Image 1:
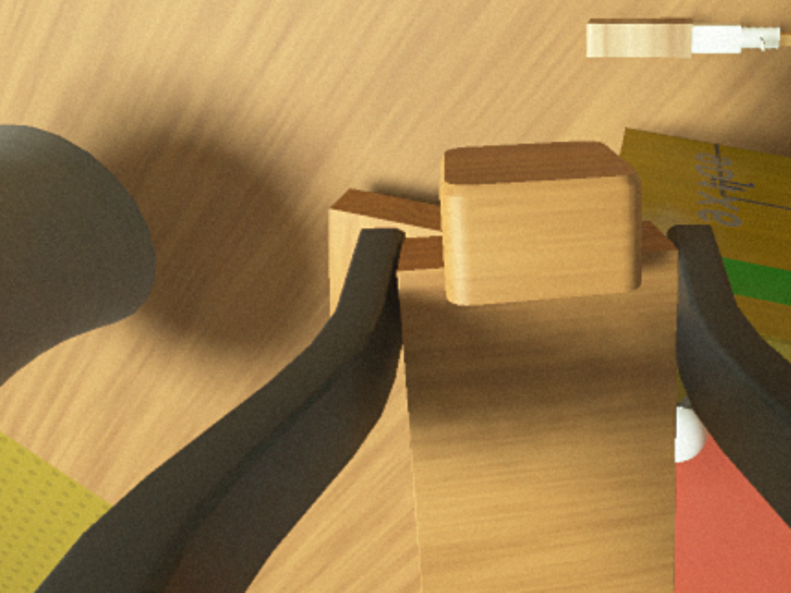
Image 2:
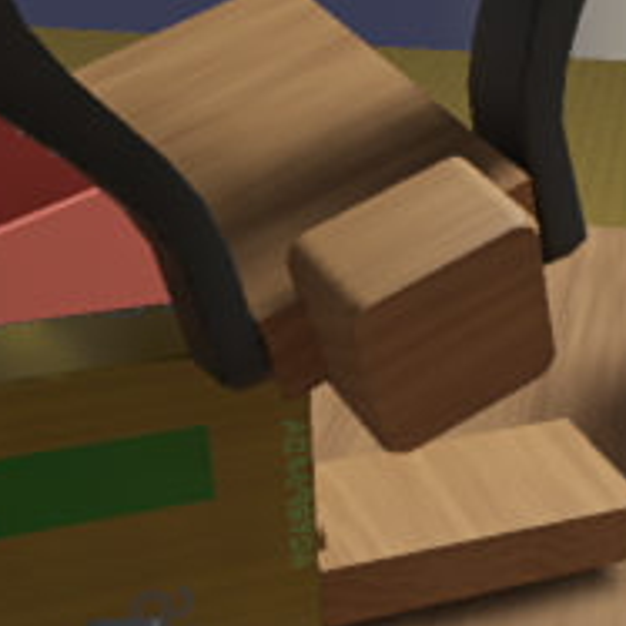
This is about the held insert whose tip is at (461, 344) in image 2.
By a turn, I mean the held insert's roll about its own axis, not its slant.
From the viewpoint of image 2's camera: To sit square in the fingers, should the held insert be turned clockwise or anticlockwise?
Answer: clockwise
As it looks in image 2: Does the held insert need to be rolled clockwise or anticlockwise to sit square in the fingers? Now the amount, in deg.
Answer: clockwise, 7°
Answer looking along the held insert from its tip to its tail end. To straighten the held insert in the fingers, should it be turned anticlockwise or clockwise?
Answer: clockwise
